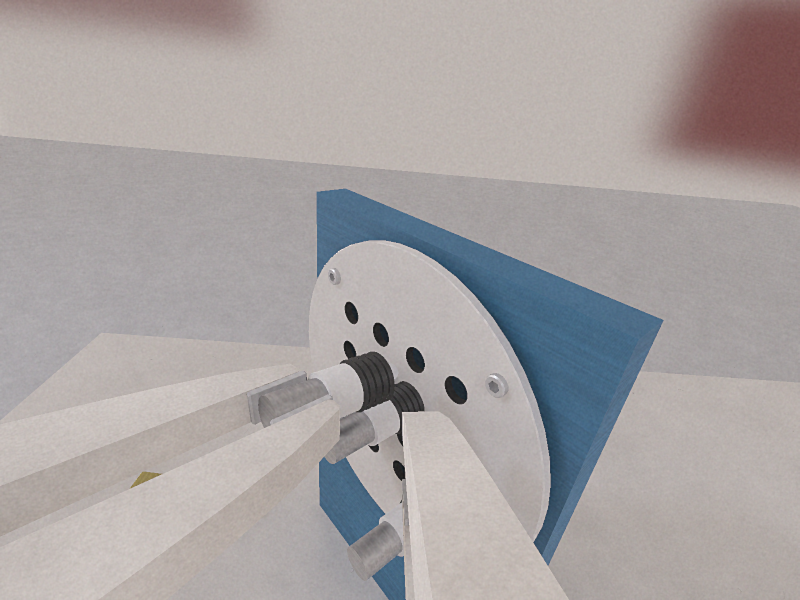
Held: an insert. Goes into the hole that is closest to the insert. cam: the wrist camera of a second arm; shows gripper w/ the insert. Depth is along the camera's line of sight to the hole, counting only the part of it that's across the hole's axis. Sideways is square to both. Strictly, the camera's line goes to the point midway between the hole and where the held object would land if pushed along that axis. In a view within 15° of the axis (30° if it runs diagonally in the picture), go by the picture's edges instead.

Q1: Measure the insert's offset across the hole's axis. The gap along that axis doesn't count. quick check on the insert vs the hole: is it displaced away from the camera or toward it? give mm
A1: toward the camera, 4.6 mm
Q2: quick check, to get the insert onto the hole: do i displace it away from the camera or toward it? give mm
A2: away from the camera, 4.6 mm
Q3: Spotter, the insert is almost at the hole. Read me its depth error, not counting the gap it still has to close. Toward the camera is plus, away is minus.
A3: +4.6 mm
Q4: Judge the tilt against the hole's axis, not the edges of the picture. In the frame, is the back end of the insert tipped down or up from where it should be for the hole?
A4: up
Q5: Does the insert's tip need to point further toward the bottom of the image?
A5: No
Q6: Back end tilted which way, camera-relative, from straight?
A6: Toward the camera.
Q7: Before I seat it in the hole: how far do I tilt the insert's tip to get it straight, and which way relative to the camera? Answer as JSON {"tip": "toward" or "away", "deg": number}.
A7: {"tip": "toward", "deg": 4}
